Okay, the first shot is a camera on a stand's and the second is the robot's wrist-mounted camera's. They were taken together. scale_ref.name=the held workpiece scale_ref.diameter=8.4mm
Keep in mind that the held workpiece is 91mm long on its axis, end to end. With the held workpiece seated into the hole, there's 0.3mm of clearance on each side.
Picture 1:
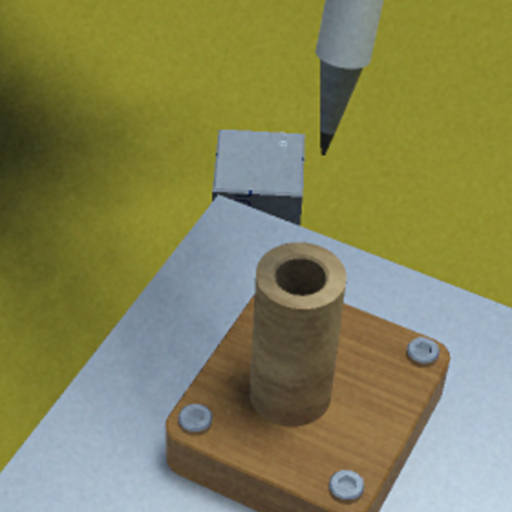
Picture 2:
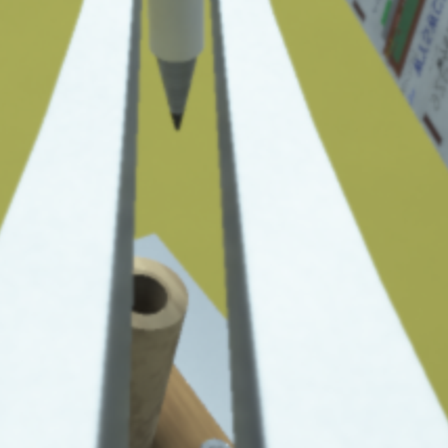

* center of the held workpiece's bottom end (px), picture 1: [323, 153]
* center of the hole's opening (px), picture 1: [301, 274]
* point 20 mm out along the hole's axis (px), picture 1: [308, 192]
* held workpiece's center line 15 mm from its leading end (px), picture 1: [340, 67]
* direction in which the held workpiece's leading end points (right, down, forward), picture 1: [-0.14, 0.80, 0.59]
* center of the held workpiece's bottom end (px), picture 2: [177, 128]
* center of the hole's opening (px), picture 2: [142, 291]
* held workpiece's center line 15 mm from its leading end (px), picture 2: [176, 54]
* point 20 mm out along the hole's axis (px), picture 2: [164, 197]
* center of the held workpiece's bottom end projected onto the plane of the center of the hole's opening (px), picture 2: [142, 277]
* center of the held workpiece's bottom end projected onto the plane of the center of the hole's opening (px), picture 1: [309, 286]

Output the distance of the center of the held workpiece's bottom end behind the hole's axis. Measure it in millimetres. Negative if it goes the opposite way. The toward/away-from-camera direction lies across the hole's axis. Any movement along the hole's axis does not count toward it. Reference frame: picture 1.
-3

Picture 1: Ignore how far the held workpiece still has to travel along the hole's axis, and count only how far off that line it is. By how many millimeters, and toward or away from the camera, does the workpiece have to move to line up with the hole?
3 mm away from the camera.

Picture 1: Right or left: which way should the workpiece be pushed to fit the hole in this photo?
It should be pushed to the left.

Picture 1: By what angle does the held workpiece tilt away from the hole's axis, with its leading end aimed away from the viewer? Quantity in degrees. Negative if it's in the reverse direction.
-13

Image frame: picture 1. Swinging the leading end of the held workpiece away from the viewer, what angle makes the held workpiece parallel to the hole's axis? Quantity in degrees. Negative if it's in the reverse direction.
13
